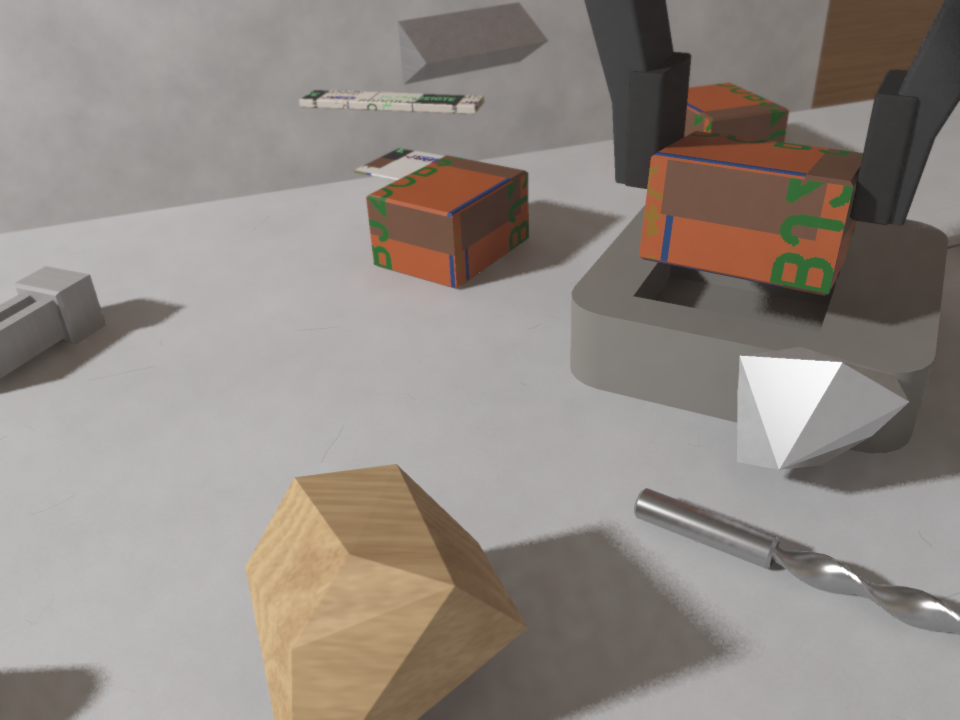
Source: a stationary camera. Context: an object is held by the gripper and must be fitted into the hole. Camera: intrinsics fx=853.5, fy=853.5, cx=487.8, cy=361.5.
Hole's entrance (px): [739, 282]
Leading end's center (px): [745, 257]
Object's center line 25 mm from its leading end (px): [762, 165]
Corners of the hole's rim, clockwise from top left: [672, 241], [841, 268], [820, 332], [632, 296]
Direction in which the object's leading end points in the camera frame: [-0.04, 0.90, 0.44]
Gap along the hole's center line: 10.9 mm
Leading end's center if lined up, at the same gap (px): [744, 246]
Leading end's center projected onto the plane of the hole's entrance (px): [740, 293]
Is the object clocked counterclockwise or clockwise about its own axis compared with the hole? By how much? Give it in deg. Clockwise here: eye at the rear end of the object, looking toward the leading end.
Clockwise, 2°
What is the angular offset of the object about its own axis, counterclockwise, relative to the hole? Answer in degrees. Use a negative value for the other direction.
-2
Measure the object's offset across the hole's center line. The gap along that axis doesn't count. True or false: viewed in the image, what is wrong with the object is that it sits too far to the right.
True
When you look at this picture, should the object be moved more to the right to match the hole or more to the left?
left
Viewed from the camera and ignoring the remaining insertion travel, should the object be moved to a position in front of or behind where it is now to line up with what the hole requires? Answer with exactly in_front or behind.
behind
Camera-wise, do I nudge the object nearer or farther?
farther
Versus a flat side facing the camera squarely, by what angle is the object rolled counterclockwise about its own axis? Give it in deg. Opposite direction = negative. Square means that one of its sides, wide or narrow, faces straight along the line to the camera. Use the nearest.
-10
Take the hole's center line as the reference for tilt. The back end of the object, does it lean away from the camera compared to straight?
Yes
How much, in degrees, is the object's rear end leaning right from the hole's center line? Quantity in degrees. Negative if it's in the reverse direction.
+2
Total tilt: 8°
